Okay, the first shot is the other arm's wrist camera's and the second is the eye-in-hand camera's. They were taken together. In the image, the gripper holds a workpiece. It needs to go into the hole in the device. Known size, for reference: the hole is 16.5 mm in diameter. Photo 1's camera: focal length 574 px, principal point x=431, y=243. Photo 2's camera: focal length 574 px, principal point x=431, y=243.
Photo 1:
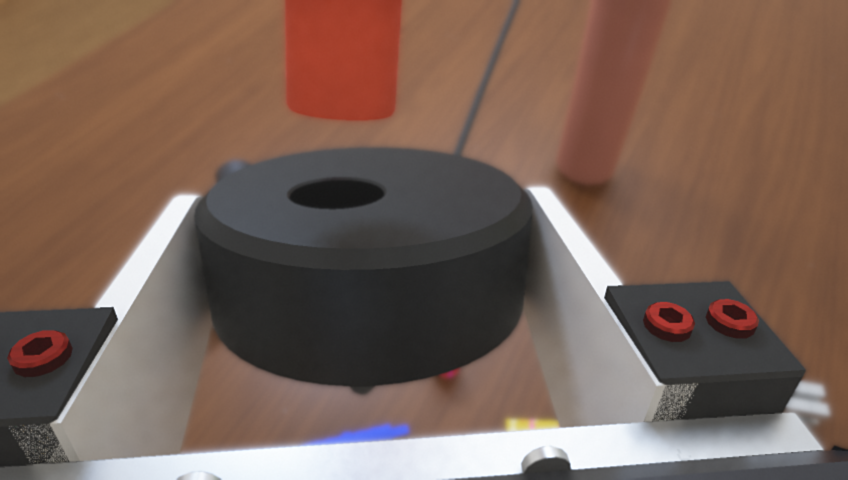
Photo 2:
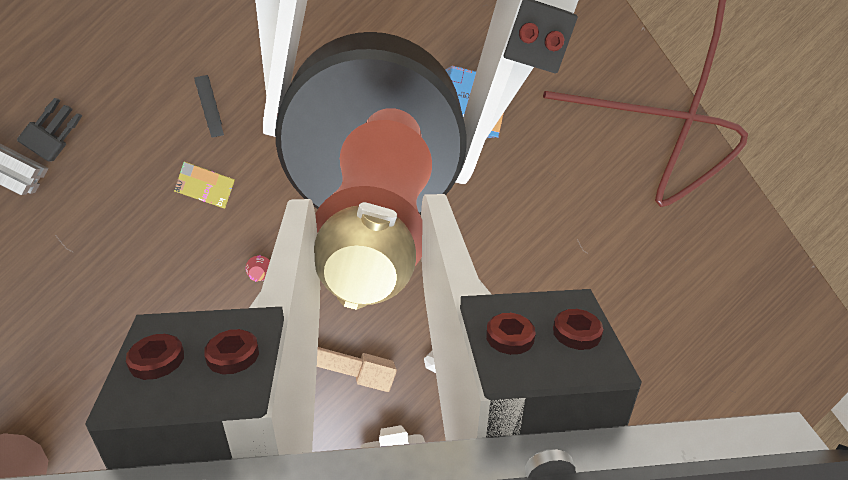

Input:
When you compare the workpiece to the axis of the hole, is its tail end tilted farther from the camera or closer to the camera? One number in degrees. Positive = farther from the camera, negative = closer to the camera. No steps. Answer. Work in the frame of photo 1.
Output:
1

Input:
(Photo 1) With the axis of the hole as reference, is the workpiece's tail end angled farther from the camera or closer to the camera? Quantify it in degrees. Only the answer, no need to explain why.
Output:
farther, 1°

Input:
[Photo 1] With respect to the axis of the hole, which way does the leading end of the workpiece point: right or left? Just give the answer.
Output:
left

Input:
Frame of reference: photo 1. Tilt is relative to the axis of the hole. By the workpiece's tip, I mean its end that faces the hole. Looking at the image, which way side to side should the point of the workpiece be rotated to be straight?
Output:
Right

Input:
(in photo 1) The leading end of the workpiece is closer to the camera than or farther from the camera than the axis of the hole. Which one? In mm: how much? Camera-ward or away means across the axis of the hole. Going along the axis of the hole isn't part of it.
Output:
closer, 9.6 mm
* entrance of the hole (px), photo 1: x=337, y=191
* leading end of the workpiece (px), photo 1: x=341, y=110
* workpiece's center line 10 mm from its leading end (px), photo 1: x=343, y=40
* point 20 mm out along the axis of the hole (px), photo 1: x=330, y=75
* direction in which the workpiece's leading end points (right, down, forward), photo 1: [-0.09, 0.92, 0.38]
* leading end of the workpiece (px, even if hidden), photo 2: x=392, y=135
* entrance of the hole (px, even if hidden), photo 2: x=391, y=143
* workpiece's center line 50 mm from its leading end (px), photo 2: x=370, y=231
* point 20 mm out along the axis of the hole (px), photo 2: x=389, y=172
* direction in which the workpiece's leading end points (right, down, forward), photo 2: [0.03, -0.56, 0.83]
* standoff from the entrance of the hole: 16.1 mm
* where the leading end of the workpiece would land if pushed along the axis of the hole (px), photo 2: x=393, y=114
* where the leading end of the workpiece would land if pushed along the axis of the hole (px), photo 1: x=346, y=210
